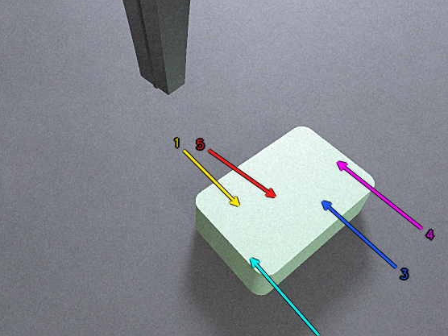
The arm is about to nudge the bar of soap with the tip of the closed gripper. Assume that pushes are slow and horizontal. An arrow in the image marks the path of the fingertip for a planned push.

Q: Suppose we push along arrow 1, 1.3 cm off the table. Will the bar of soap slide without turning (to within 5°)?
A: No.
